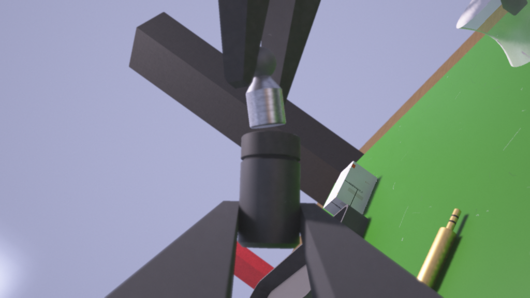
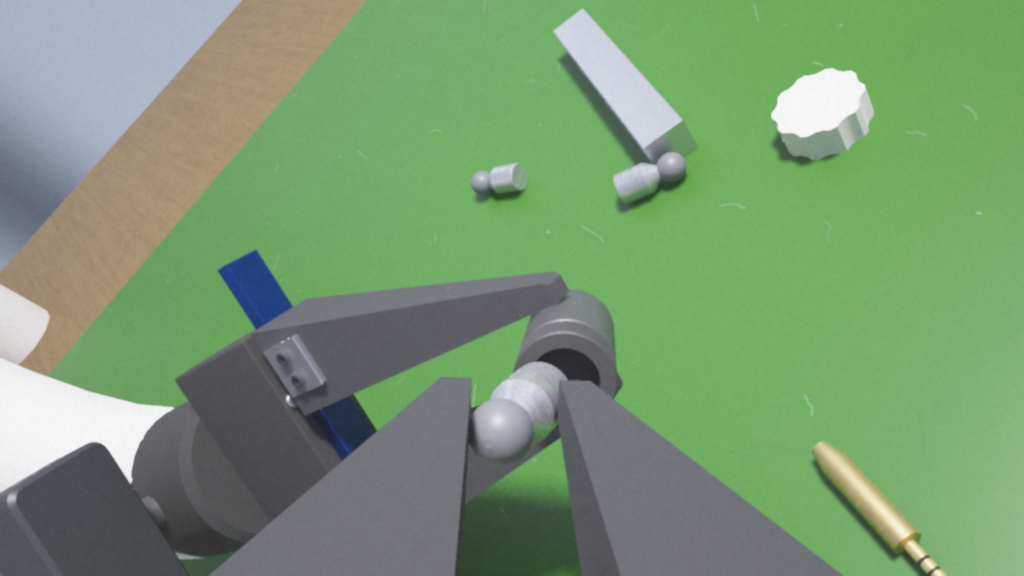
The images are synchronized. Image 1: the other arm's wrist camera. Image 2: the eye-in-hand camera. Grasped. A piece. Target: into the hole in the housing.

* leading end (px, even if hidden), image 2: (541, 392)
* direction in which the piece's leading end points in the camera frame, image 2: [0.35, -0.18, 0.92]
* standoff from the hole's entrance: 3.4 mm
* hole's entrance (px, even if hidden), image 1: (271, 137)
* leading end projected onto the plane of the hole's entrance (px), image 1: (268, 134)

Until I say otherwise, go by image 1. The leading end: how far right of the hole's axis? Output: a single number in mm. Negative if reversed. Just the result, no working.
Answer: -1.2

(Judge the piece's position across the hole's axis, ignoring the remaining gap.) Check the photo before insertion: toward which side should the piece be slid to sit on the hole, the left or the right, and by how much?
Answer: The right, 1.2 mm
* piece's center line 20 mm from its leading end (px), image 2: (509, 423)
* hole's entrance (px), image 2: (564, 382)
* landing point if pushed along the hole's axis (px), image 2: (542, 386)

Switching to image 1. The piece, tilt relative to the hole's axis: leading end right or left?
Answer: right

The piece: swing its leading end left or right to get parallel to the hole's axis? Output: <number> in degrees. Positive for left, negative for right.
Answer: +9
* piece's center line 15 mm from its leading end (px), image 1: (263, 87)
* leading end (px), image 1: (268, 126)

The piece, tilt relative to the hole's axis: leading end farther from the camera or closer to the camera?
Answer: farther

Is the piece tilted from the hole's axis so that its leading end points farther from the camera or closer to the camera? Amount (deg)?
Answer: 12° farther

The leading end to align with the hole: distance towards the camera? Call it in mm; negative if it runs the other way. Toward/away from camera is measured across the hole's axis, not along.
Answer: -4.8

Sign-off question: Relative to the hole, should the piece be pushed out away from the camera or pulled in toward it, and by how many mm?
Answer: Out away from the camera, 4.8 mm
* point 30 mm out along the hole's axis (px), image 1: (272, 66)
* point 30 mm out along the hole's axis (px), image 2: (557, 439)
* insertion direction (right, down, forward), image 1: [-0.02, 0.98, -0.21]
